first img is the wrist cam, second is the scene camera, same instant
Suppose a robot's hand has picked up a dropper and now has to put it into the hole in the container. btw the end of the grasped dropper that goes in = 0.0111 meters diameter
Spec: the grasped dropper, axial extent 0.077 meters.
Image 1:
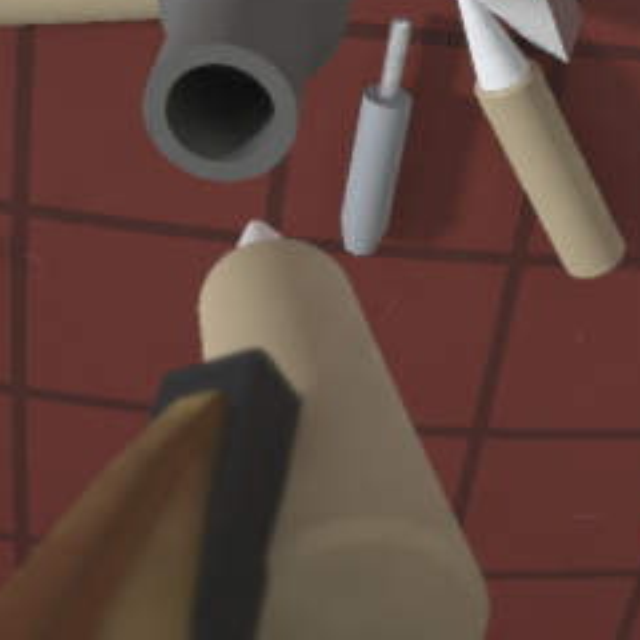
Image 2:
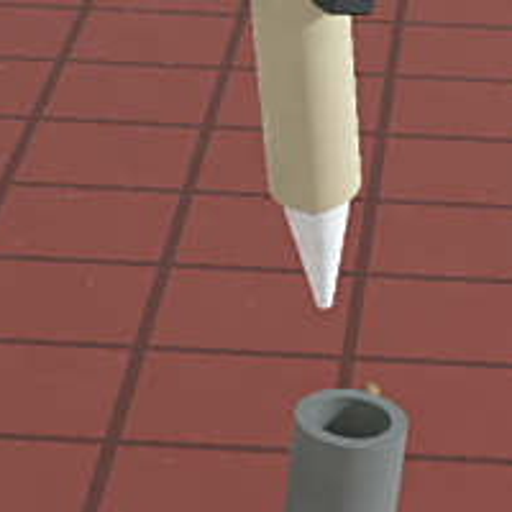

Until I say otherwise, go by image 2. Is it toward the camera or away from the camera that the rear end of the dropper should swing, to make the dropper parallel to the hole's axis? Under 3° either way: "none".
away
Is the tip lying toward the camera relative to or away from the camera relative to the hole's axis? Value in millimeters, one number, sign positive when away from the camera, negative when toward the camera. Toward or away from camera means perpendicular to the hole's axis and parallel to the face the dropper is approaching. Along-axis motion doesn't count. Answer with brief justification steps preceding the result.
Image 2: tip at (324, 303), hole at (351, 417)
Image 1: tip at (257, 229), hole at (219, 113)
Let g be the gap along the axis, d the offset away from image 2's camera, and s the offset to the right in image 2
s ≈ -6.5 mm
In image 2 it looks 17.2 mm out along the axis: 0.86 g + 0.5 d = 17.2
In image 1 it looks 11.0 mm out along the axis: 0.46 g + 0.88 d + 0.15 s = 11.0
Solving: g = 17.4 mm, d = 4.5 mm
So: 4.5
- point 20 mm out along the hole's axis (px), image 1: (195, 196)
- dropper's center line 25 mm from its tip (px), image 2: (314, 179)
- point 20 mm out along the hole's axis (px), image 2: (365, 307)
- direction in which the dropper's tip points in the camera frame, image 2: [0.04, 0.66, 0.75]
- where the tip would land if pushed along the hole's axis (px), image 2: (312, 398)
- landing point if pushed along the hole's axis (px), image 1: (271, 155)
